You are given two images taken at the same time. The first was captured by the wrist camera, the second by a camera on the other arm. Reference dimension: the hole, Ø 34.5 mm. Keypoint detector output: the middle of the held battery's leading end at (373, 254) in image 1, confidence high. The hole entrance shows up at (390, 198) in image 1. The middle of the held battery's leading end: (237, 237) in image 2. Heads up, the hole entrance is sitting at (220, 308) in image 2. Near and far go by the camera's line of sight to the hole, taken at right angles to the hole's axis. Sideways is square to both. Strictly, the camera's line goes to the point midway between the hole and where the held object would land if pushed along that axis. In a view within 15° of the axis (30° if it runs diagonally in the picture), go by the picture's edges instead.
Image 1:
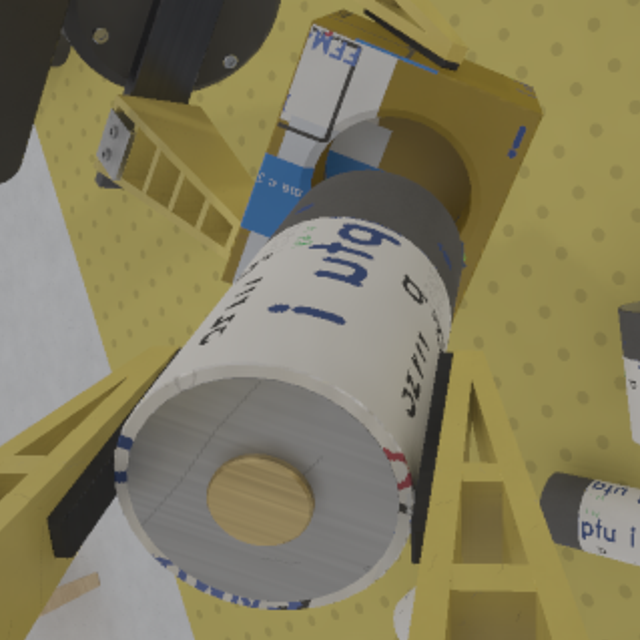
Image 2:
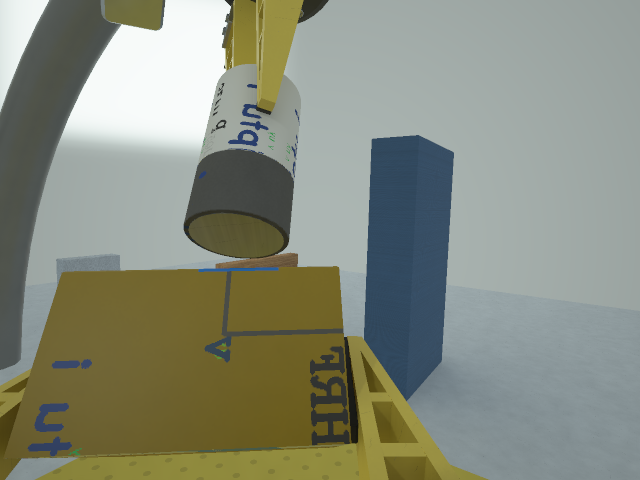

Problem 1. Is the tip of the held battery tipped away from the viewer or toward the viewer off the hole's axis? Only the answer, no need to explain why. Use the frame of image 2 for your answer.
away

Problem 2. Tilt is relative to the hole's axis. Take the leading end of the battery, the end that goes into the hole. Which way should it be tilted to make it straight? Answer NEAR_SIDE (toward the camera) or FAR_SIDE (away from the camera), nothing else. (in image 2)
NEAR_SIDE

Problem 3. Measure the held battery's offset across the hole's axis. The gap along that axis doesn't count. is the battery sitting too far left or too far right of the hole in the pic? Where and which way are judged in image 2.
too far right

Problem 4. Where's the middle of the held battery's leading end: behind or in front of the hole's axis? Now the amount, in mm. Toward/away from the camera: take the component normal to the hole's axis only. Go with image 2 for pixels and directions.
behind, 0.3 mm

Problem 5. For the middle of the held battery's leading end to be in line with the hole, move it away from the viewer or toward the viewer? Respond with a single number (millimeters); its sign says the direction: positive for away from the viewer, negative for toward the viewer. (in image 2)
-0.3

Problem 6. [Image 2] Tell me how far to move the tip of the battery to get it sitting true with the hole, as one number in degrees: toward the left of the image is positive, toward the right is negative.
-4°

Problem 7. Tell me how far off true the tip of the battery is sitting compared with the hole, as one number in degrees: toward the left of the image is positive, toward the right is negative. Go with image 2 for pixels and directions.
4°

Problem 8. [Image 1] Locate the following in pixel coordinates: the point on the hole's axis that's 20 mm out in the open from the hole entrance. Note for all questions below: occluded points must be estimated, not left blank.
(377, 230)

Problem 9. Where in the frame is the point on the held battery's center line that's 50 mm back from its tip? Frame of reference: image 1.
(292, 430)

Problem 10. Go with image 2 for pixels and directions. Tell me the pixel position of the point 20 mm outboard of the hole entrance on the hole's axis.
(225, 246)

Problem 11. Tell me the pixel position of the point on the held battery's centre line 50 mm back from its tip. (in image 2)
(255, 120)

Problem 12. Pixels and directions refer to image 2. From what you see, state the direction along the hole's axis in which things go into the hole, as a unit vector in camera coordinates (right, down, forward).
[0.04, 0.87, -0.49]

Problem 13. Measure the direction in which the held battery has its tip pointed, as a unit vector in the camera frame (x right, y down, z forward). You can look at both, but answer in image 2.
[-0.04, 0.89, -0.46]

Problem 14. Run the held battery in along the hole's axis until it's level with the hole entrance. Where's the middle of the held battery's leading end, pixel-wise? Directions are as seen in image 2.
(231, 309)

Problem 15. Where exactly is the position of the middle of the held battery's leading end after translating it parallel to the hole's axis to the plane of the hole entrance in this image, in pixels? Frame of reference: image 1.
(389, 212)
